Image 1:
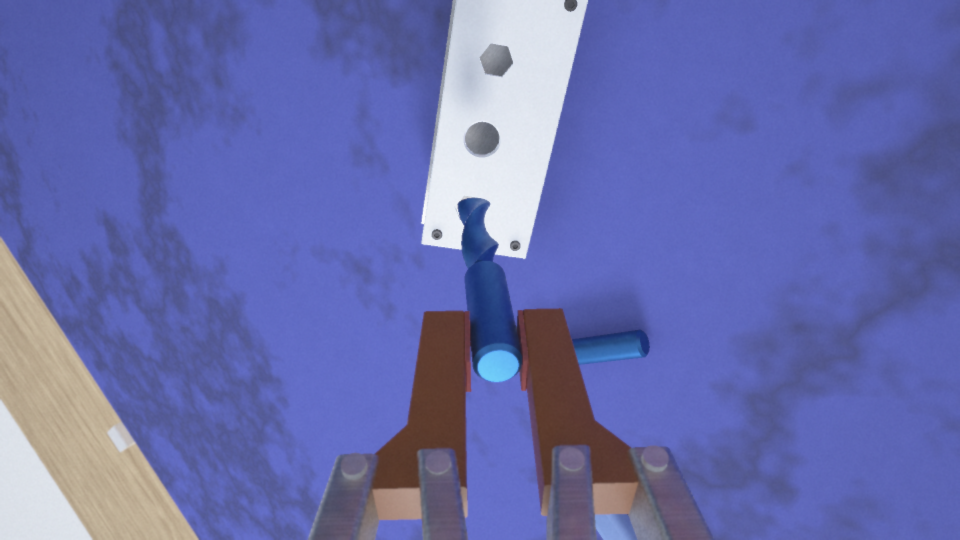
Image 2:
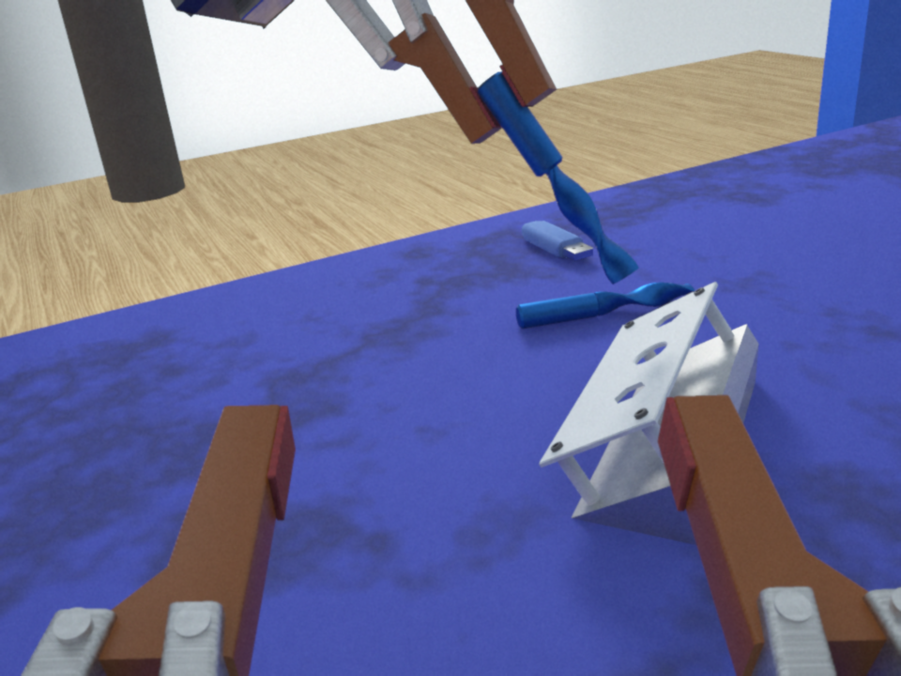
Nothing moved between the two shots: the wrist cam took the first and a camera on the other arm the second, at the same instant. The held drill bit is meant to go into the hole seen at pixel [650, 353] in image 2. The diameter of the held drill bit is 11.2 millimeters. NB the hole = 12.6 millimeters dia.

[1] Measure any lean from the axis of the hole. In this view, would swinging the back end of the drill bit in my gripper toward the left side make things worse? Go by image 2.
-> Yes
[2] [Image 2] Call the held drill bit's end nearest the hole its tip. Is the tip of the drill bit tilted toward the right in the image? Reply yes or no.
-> yes
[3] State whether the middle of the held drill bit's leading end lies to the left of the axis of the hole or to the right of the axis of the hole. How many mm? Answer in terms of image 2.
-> right, 7.3 mm
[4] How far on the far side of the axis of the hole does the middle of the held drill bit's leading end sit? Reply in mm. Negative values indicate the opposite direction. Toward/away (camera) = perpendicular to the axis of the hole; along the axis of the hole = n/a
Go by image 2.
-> 13.2
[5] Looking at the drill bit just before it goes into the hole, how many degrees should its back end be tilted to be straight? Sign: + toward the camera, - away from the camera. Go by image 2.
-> +2.5°
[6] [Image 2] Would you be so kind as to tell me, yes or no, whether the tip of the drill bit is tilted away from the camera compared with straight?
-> No
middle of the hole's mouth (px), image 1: (482, 139)
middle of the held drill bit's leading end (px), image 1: (473, 204)
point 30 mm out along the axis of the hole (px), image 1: (485, 168)
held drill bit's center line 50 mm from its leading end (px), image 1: (485, 285)
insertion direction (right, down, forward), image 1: [-0.02, -0.50, 0.87]
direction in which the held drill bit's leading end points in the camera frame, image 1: [-0.06, -0.52, 0.85]
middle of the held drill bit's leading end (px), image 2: (625, 276)
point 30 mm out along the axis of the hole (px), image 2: (603, 281)
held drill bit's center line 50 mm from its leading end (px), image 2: (543, 159)
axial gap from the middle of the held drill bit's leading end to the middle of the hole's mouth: 24.5 mm
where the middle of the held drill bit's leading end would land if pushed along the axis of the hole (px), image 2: (662, 332)
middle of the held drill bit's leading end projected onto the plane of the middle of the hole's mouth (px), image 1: (472, 177)
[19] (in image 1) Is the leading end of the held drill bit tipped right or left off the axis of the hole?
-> left
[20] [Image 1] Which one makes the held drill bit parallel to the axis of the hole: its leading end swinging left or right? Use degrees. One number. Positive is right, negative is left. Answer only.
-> 2.4
